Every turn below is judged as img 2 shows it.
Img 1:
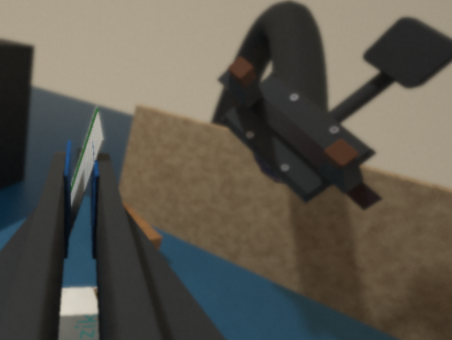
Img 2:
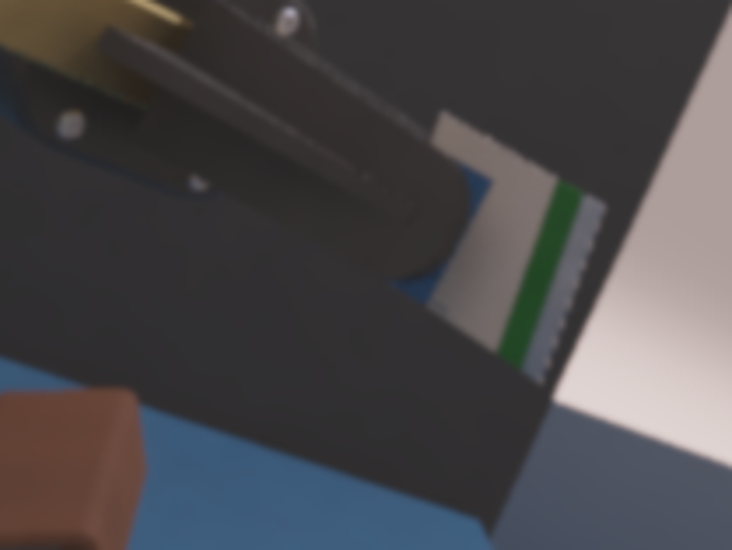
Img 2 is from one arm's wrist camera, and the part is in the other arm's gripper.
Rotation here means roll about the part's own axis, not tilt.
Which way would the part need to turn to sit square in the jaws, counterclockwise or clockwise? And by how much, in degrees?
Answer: 16° clockwise
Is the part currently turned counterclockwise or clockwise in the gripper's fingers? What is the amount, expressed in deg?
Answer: 16° counterclockwise
